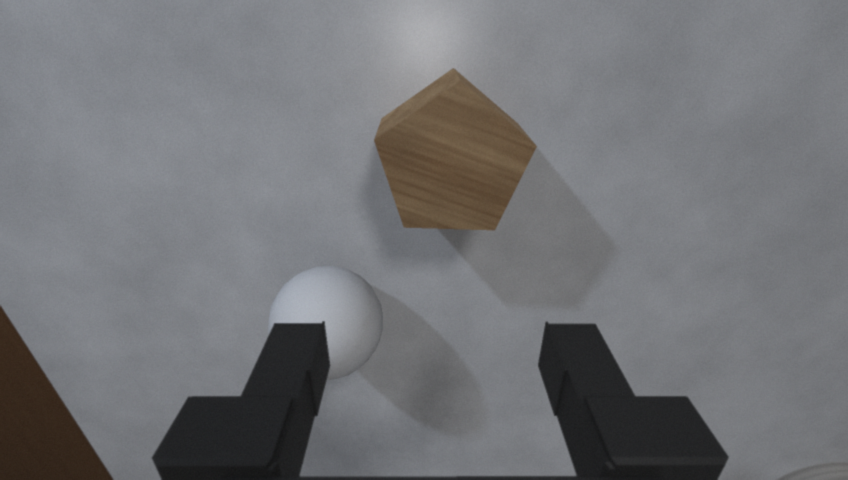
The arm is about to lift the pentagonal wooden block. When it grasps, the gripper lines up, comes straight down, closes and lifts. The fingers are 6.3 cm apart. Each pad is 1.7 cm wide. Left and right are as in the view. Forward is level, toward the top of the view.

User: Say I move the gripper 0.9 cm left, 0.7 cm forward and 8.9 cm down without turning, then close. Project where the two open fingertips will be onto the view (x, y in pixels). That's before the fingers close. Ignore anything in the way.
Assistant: (343, 201) and (478, 201)

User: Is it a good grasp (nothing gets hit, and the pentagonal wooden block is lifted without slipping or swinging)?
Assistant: No

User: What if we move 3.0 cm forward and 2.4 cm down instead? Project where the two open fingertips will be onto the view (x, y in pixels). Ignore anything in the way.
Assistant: (331, 217) and (535, 217)

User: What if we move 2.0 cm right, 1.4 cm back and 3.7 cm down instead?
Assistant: (401, 305) and (564, 305)

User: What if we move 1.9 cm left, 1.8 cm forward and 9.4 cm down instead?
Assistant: (321, 175) and (456, 176)
